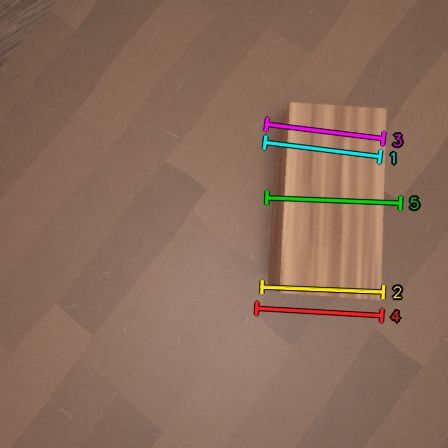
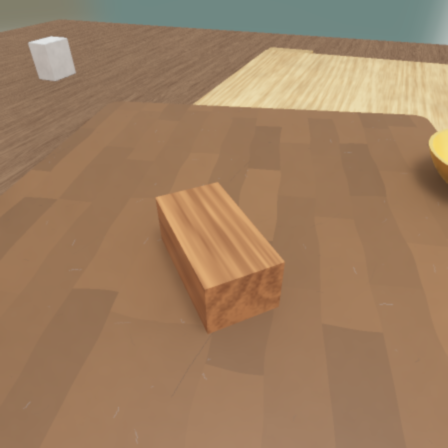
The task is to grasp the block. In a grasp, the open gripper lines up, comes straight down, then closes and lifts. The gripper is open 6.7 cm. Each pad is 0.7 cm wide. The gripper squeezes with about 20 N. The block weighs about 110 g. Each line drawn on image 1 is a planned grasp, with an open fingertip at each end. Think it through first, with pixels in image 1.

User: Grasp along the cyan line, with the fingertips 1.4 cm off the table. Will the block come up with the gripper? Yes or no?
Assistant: Open fingertips: (265, 142) and (380, 156)
Way in: clear.
The fingers overlap it by 2.5 cm from their tips.
Width at the pads: 4.8 cm
Once gripped, the pads press on it head-on.
Weight: about 110 g
Center of mass: (321, 204), 3.3 cm horizontally from the middle of where it's gripped
The pads can hold that.
Answer: Yes
